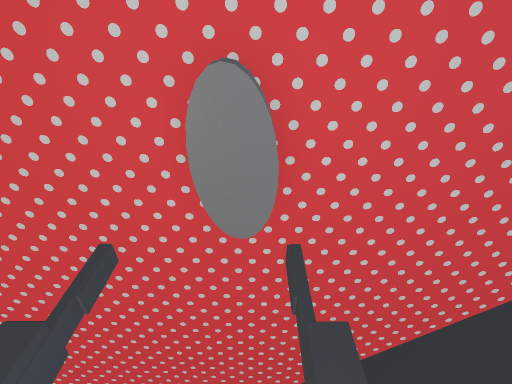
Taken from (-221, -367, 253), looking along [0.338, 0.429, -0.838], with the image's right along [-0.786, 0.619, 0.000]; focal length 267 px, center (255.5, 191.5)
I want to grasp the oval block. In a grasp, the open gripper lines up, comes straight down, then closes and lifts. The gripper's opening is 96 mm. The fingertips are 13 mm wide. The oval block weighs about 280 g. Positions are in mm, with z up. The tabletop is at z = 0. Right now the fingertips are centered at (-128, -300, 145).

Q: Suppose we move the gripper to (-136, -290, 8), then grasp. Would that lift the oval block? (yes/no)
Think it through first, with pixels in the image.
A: Open fingertips: (189, 153) and (285, 153)
Their height above the table: 8 mm
Way in: clear.
The fingers overlap it by 17 mm from their tips.
Width at the pads: 85 mm
Once gripped, the pads press on it head-on.
Weight: about 280 g
Center of mass: (234, 161), 7 mm horizontally from the middle of where it's gripped
The pads can hold that.
Answer: yes
